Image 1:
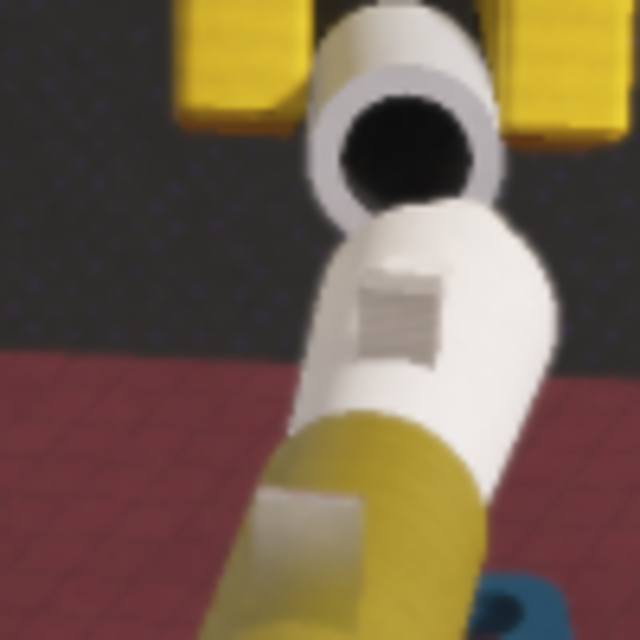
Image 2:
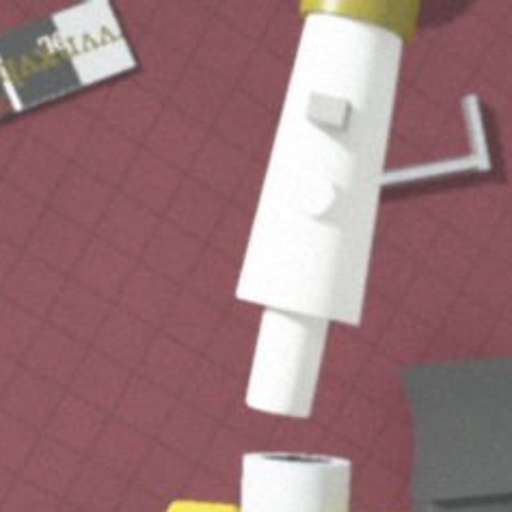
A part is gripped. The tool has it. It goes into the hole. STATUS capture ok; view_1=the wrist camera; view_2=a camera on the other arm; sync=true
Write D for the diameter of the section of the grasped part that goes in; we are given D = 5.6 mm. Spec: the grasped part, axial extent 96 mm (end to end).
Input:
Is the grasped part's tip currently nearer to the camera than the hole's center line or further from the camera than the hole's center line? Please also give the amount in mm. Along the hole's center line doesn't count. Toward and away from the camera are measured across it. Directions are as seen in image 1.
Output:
further, 3.6 mm
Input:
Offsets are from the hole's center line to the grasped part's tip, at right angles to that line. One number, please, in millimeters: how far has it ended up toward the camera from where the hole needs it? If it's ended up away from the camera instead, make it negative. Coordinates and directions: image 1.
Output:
-3.6 mm
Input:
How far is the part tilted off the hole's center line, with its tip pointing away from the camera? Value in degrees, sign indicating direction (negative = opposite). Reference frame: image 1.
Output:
+2
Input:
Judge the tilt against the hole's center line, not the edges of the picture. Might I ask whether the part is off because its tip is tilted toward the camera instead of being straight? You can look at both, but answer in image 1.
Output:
No
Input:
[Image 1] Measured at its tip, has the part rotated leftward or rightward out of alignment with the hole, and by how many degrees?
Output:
Rightward, 9°
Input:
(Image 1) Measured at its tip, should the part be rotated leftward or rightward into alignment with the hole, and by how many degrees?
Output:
Leftward, 9°
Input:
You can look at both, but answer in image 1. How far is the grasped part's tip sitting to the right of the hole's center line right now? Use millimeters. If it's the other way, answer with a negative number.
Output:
+1.9
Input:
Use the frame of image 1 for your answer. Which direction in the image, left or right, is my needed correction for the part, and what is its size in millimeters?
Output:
Left, 1.9 mm
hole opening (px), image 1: [406, 159]
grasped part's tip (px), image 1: [457, 254]
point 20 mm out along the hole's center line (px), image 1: [423, 307]
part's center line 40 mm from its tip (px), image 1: [349, 589]
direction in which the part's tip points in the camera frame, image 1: [0.06, -0.54, 0.84]
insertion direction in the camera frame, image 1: [-0.09, -0.55, 0.83]
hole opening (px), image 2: [297, 459]
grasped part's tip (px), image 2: [277, 410]
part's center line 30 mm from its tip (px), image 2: [348, 66]
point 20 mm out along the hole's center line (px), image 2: [309, 225]
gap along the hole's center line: 4.0 mm
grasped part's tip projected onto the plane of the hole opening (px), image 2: [275, 454]
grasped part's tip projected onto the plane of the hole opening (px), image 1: [453, 226]
